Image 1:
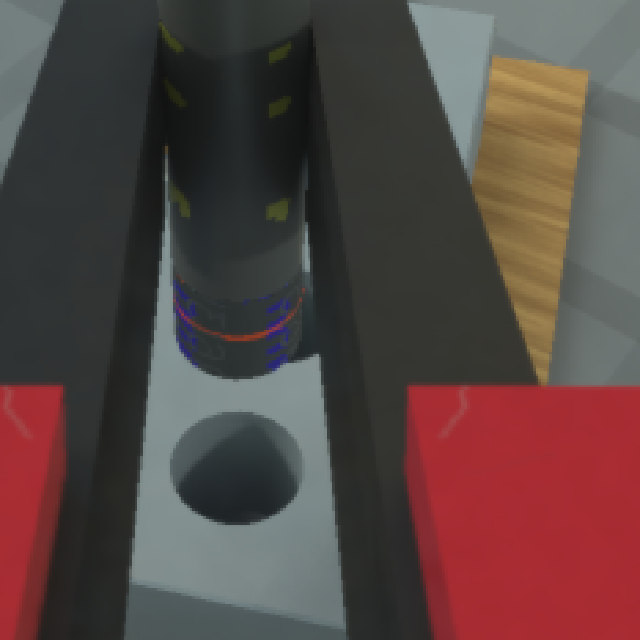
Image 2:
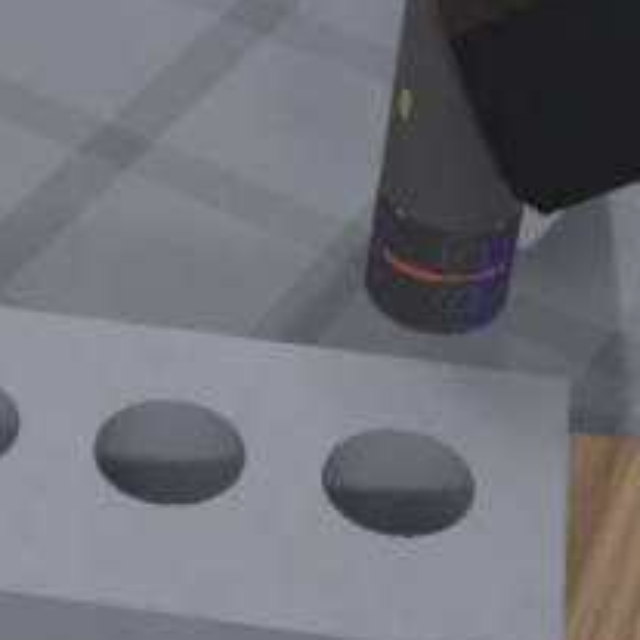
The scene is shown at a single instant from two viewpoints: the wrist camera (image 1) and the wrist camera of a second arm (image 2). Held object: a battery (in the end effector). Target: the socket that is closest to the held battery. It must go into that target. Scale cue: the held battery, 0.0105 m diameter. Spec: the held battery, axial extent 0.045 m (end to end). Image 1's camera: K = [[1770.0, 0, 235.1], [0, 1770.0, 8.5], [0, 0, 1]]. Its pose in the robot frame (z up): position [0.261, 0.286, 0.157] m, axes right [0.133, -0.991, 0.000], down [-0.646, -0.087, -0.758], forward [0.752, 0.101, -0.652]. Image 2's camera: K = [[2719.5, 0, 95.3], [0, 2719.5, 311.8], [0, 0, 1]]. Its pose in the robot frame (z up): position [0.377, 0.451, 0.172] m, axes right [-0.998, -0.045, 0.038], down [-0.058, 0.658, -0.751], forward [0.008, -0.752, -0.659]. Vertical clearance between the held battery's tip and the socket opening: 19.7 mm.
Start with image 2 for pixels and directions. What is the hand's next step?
It's lined up and straight, so push it straight in.
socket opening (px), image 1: (237, 466)
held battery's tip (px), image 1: (238, 331)
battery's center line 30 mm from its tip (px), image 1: (235, 64)
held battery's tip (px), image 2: (435, 290)
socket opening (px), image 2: (398, 481)
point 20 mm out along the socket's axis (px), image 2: (428, 289)
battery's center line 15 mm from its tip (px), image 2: (462, 130)
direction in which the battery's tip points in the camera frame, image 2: [-0.04, 0.75, 0.66]
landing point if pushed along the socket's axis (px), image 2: (404, 480)
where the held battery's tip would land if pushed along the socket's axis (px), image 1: (238, 471)
